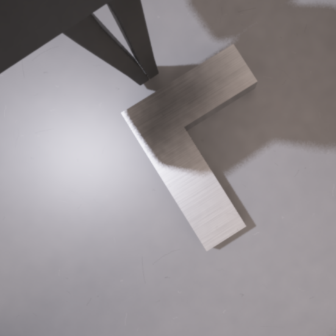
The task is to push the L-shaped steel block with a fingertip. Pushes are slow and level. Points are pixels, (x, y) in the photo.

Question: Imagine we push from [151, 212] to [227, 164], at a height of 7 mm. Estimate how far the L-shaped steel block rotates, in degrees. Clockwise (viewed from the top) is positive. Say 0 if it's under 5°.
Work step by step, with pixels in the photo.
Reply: In the photo, it goes mostly right.
The center of mass is at [193, 140].
The push's line passes below the center of mass.
Pushing right, below the center of mass, turns it counterclockwise.
Answer: -36
